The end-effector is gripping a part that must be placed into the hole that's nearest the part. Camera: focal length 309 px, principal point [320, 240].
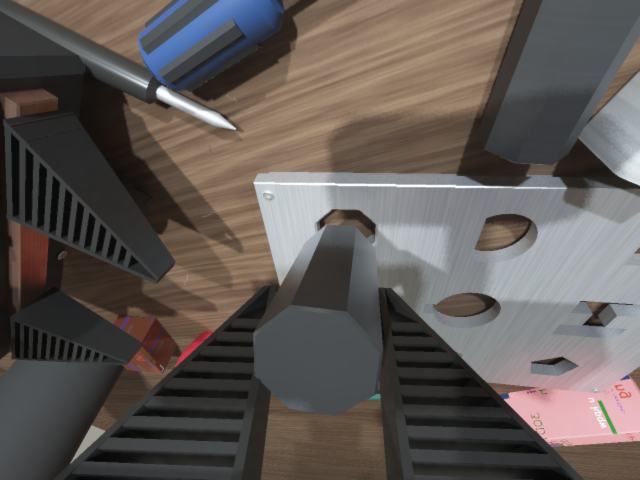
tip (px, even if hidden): [339, 258]
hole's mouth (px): [346, 234]
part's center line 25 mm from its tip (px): [331, 291]
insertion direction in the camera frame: [0.13, -0.69, 0.71]
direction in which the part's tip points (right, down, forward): [0.14, -0.32, 0.94]
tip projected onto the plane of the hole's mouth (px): [344, 212]
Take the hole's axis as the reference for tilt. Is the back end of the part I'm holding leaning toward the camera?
Yes.
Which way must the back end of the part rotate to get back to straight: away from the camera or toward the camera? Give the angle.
Away from the camera, 25°
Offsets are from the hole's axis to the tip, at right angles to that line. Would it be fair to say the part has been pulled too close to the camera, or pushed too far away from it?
pulled
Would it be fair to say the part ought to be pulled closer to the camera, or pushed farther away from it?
pushed
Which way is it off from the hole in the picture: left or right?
Left
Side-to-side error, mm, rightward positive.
-2 mm
